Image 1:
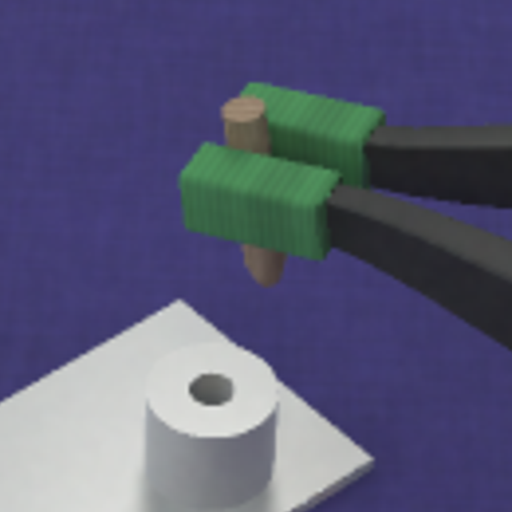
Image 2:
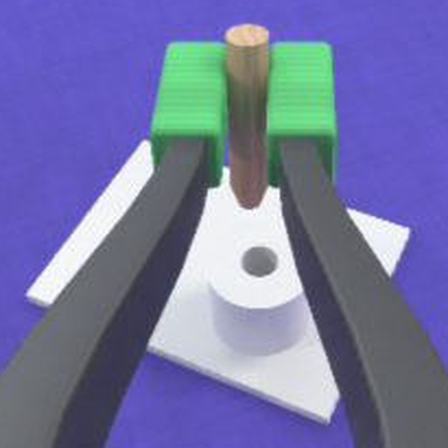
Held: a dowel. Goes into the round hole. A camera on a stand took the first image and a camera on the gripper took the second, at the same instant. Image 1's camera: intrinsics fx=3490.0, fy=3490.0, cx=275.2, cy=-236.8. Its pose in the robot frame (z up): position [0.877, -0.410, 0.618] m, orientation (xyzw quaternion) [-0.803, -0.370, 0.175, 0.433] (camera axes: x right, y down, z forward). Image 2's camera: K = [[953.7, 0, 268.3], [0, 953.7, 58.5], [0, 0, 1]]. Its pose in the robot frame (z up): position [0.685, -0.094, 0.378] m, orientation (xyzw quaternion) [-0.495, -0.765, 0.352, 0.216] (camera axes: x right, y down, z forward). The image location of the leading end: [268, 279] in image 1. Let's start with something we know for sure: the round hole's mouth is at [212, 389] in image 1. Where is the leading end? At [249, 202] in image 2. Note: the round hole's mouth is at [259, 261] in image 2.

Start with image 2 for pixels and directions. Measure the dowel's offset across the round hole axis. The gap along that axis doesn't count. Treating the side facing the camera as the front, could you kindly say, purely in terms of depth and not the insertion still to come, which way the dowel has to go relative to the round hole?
Toward the back
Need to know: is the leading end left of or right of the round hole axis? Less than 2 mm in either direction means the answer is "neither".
neither
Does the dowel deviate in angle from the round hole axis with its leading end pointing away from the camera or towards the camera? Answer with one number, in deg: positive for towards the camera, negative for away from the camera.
10
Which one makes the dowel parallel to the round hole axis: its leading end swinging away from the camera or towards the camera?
Away
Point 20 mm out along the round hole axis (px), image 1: [216, 294]
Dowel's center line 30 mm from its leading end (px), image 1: [244, 116]
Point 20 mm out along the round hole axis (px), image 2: [256, 191]
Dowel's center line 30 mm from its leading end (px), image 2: [247, 42]
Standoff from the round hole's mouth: 27.5 mm
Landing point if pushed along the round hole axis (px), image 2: [254, 301]
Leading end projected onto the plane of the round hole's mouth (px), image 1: [261, 411]
